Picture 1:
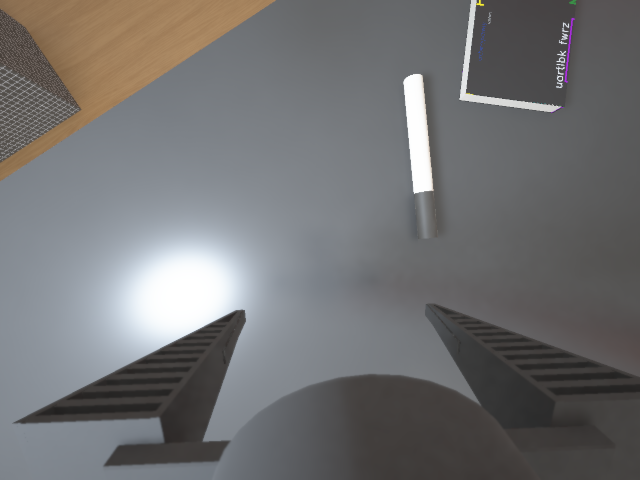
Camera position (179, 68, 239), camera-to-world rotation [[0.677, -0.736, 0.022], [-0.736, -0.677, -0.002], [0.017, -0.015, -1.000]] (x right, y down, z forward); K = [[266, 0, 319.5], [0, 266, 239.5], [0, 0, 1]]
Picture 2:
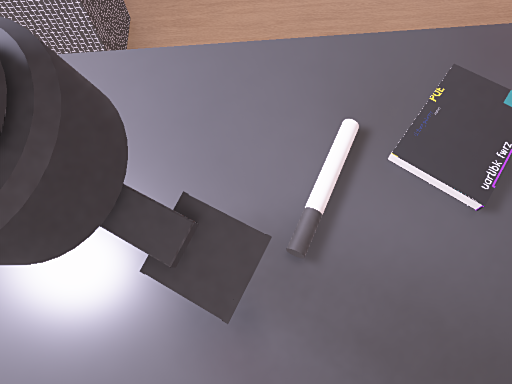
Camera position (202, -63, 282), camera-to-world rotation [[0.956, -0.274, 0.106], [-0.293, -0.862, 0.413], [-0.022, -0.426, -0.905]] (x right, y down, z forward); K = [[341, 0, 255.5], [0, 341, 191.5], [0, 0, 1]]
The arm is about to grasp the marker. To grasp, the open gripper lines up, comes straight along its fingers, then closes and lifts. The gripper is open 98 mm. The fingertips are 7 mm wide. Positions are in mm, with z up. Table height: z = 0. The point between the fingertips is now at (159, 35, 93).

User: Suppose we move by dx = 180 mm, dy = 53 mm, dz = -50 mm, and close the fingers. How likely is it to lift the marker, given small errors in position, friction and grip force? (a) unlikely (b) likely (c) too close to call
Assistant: a

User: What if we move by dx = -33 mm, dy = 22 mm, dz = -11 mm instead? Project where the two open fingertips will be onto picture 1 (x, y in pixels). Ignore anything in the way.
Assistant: (184, 327) and (352, 321)

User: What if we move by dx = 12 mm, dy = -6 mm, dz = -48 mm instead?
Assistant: (281, 290) and (415, 286)

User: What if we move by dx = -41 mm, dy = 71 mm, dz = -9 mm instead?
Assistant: (109, 280) and (281, 275)

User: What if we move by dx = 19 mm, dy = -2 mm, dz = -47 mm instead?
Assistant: (283, 280) and (418, 276)

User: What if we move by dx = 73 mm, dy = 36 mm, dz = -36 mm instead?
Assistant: (293, 185) and (436, 182)

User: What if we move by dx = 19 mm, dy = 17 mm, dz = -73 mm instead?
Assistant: (269, 259) and (388, 256)

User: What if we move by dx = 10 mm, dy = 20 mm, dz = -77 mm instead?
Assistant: (260, 265) and (377, 261)

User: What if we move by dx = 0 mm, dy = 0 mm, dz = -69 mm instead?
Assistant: (268, 292) and (389, 288)
